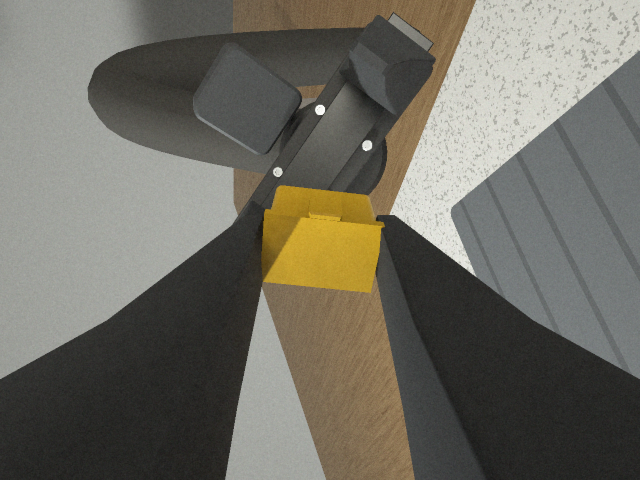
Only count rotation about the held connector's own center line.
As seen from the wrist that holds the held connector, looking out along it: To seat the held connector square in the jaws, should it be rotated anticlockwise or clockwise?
Anticlockwise
